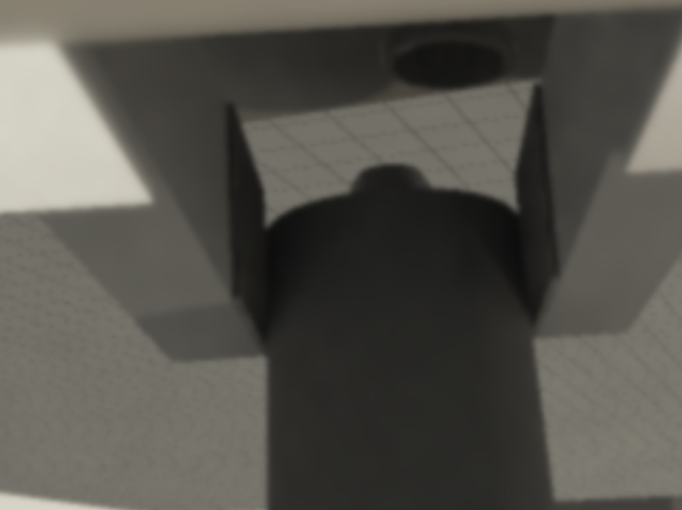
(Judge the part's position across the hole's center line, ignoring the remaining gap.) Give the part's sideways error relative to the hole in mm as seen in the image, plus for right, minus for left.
-8.1 mm
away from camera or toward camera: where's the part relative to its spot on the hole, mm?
away from camera, 13.4 mm
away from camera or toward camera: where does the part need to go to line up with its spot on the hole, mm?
toward camera, 13.4 mm
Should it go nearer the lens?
Yes
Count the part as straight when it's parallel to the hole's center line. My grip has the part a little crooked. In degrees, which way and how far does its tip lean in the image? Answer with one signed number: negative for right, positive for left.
3°
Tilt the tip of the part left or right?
Right
